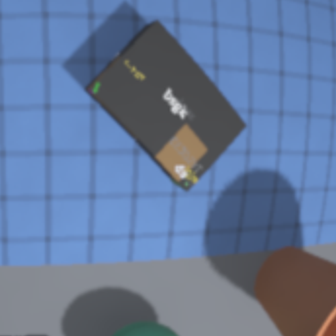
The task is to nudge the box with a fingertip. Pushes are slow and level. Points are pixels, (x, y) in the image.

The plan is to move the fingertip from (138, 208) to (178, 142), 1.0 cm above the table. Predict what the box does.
It slides, and turns counterclockwise by about 30° (seen from above).
